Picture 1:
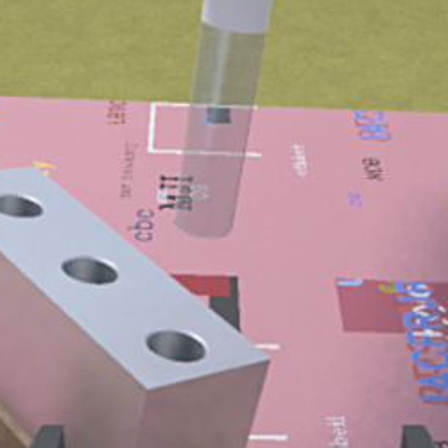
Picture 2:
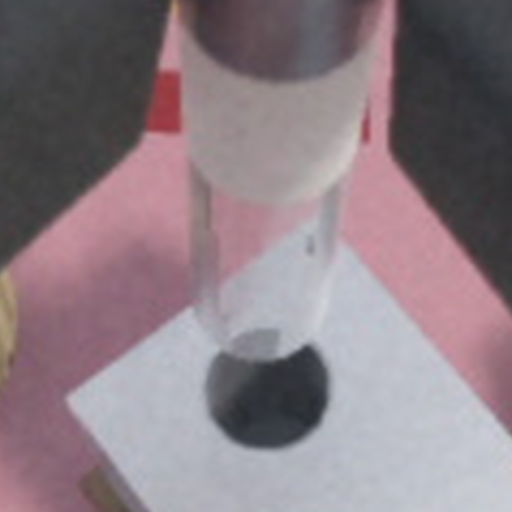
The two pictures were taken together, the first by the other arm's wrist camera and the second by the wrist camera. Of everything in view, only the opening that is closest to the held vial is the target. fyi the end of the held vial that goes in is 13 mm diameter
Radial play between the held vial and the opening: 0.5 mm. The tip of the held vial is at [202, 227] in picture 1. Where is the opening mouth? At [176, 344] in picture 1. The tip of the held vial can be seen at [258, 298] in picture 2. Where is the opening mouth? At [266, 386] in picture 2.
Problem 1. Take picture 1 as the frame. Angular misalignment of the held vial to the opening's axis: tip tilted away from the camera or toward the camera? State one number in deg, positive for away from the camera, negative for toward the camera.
-1
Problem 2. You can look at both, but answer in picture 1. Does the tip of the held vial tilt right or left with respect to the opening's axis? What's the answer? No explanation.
right
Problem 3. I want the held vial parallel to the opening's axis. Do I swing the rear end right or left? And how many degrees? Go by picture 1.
right, 4°
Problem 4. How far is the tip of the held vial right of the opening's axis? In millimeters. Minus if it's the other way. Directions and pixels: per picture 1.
-0.2
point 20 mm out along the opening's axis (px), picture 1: [193, 268]
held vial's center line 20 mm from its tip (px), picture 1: [216, 139]
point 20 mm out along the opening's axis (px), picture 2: [260, 332]
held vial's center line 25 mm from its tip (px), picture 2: [264, 210]
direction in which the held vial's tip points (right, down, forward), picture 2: [-0.01, 0.38, 0.92]
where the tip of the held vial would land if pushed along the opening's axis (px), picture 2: [269, 384]
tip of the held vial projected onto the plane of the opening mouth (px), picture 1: [175, 344]
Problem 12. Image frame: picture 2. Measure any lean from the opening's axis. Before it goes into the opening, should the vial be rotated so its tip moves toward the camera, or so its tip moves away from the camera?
It should be rotated so its tip moves toward the camera.
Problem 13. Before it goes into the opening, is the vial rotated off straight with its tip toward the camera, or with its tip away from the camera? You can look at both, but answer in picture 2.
It's rotated with its tip away from the camera.
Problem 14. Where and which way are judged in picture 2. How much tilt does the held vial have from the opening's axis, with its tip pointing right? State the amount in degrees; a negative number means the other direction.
-3
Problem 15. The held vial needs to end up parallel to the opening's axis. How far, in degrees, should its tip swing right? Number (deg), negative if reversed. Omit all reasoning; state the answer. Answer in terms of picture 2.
3
